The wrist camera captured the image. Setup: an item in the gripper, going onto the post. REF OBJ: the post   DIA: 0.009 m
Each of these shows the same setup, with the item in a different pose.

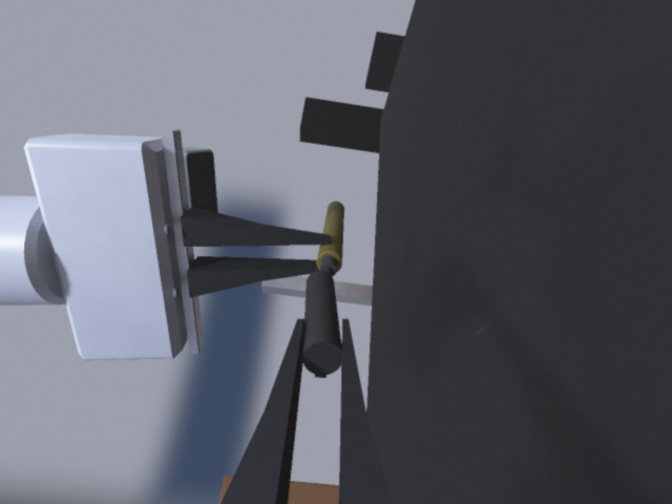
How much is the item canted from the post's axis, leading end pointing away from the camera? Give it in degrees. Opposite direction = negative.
1

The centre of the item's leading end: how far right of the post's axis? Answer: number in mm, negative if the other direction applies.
-3.1

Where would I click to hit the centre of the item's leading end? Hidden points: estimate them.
(320, 283)

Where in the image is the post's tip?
(327, 275)

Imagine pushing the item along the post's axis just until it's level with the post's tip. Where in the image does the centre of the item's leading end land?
(320, 278)

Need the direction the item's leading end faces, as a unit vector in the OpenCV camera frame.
[-0.06, -0.37, 0.93]

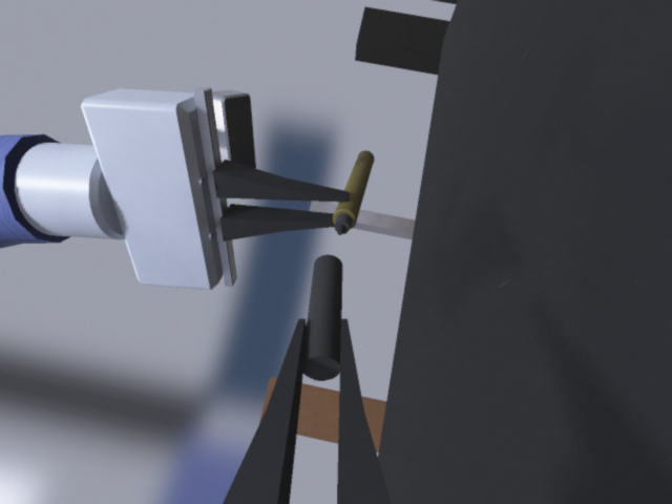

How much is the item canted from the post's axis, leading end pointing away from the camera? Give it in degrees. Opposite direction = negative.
-1

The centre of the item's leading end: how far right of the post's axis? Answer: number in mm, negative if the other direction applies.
-0.1

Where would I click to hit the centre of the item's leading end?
(328, 265)

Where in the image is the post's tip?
(339, 233)

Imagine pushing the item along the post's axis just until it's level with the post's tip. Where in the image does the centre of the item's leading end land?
(339, 232)

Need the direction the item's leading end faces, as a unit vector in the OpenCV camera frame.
[0.03, -0.59, 0.81]

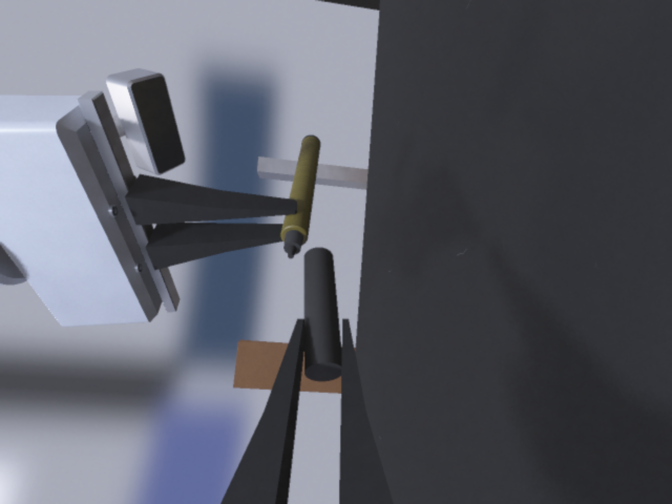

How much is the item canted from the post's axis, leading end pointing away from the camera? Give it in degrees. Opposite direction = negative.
-2

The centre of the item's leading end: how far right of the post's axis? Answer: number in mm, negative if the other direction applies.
12.5

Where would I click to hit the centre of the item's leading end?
(318, 257)

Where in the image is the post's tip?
(290, 256)

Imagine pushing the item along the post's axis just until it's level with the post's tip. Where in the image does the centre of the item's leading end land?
(319, 252)

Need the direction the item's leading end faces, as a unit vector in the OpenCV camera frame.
[-0.07, -0.70, 0.72]

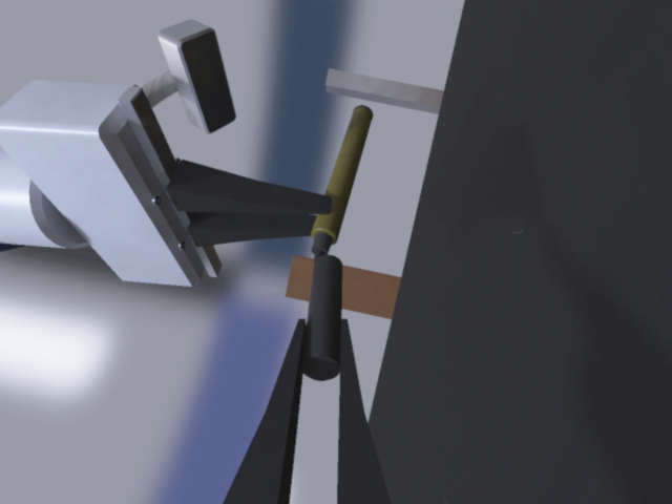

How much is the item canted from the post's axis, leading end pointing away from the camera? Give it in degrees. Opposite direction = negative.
19

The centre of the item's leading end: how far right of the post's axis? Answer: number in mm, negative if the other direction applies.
5.8

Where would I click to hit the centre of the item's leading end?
(328, 265)

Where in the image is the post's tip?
(316, 261)

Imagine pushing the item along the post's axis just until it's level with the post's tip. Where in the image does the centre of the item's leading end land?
(329, 261)

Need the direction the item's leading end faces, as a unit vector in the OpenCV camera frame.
[0.03, -0.59, 0.81]

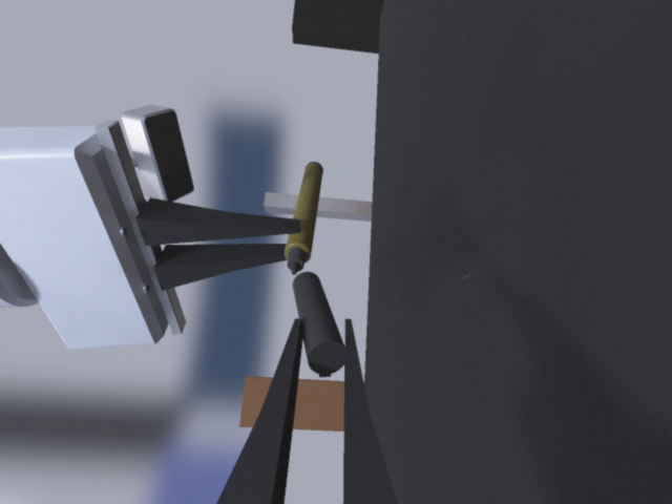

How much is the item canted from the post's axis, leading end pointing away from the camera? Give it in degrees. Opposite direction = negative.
16

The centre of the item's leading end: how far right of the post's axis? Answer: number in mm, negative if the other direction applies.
6.6

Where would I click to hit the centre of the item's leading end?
(306, 284)

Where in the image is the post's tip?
(294, 272)

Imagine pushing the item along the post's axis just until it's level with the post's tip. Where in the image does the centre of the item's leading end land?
(307, 279)

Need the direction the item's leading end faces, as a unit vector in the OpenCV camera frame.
[-0.20, -0.36, 0.91]

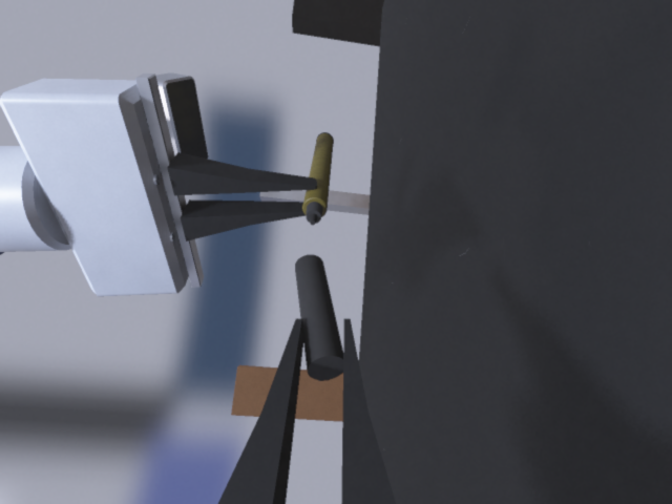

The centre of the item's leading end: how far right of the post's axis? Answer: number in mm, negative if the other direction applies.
1.3

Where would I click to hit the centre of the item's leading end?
(309, 265)

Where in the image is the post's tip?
(312, 223)

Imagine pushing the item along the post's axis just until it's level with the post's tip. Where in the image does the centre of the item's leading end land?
(314, 231)

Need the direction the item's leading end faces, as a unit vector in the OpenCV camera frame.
[-0.17, -0.59, 0.79]

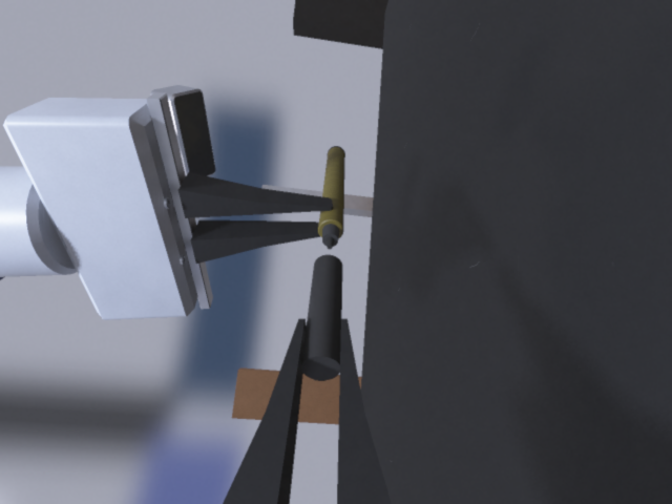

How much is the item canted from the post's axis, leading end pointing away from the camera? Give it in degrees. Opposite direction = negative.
0

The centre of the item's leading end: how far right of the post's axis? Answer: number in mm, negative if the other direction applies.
0.0

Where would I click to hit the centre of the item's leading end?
(328, 265)

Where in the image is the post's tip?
(329, 247)

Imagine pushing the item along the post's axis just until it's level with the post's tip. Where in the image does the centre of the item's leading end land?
(329, 247)

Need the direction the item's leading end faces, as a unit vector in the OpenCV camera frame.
[0.03, -0.59, 0.81]

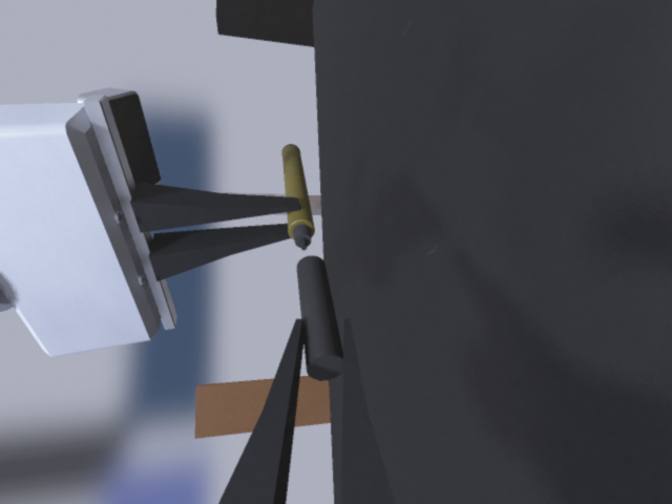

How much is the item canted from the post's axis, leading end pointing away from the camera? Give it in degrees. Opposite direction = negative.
1

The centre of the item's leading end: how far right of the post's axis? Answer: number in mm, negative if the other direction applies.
1.9

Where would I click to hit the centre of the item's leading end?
(310, 266)

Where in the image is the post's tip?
(304, 248)

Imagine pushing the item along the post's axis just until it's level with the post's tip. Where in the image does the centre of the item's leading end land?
(309, 253)

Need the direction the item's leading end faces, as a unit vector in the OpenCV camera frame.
[-0.15, -0.58, 0.80]
